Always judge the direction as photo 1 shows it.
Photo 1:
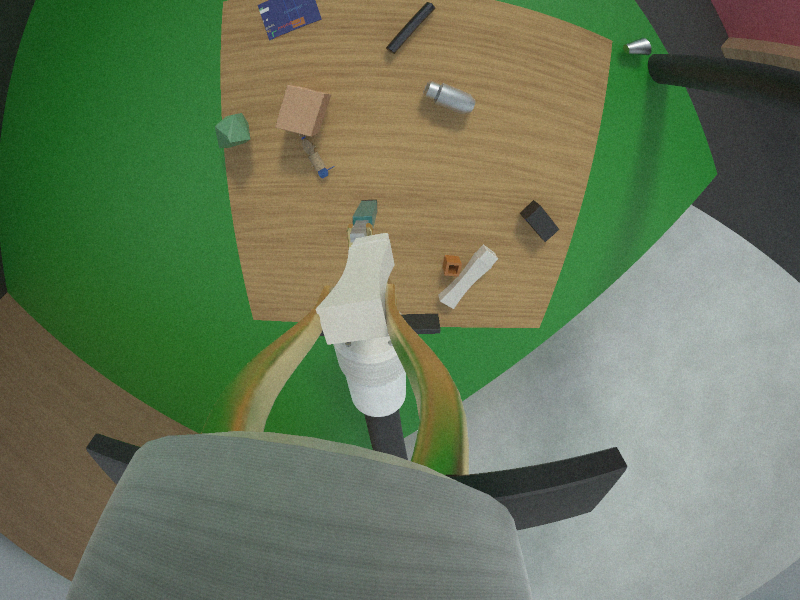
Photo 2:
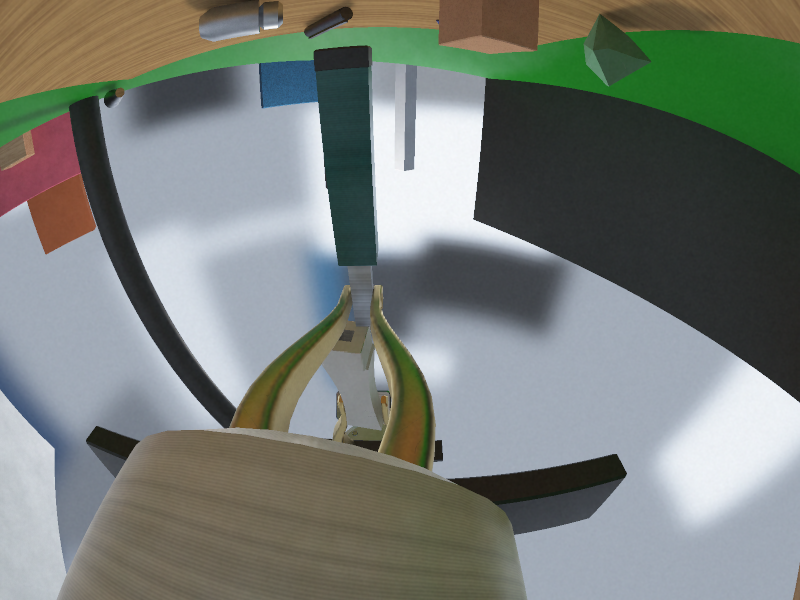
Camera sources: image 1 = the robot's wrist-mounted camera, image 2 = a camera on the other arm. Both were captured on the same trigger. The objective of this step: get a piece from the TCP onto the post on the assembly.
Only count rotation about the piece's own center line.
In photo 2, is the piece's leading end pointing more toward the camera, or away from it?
Toward
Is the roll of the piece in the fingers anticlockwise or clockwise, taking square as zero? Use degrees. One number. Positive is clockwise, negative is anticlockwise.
-9
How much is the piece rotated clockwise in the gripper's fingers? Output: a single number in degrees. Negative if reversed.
-9
